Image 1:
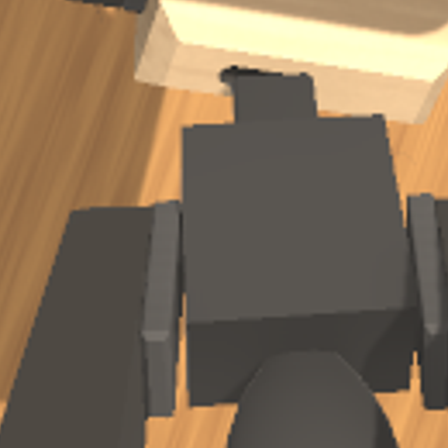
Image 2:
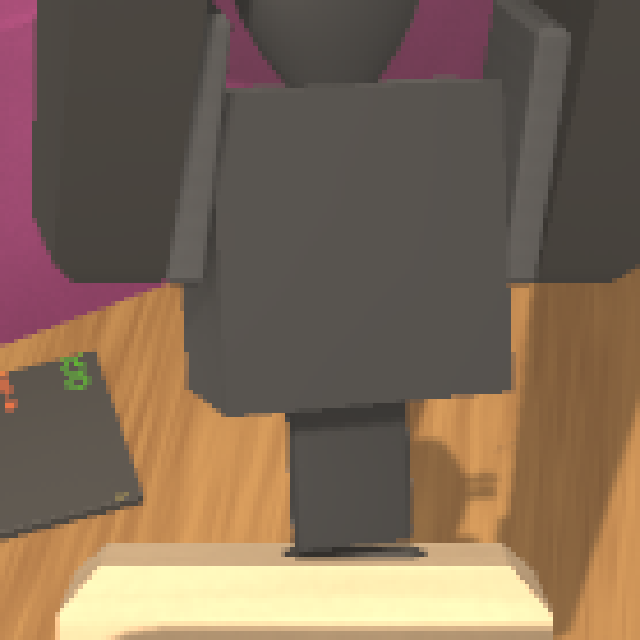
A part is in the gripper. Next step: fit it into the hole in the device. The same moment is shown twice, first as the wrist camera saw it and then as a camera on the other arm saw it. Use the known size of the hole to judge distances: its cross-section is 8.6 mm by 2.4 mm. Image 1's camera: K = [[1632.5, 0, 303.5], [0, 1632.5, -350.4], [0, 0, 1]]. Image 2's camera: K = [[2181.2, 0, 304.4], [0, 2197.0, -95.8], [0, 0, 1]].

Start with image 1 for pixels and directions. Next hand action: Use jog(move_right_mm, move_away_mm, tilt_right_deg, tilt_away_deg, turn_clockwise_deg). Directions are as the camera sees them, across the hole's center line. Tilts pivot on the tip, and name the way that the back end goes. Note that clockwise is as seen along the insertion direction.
jog(-0.5, 1.2, -2, -1, 14)
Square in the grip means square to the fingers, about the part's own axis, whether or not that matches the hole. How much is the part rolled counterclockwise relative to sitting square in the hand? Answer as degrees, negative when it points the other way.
-3
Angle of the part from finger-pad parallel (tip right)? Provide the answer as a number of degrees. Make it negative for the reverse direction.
-4
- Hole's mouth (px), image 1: (266, 81)
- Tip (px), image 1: (272, 79)
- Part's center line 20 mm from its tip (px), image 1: (292, 273)
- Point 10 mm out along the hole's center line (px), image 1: (270, 171)
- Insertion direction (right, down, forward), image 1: [-0.06, -0.57, 0.82]
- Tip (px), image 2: (353, 543)
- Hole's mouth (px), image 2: (355, 552)
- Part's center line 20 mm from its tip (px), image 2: (338, 207)
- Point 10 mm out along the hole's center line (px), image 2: (355, 385)
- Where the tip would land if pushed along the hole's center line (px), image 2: (353, 557)
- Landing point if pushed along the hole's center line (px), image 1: (271, 72)
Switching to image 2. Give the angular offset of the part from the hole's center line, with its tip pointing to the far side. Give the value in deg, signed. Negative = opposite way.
0
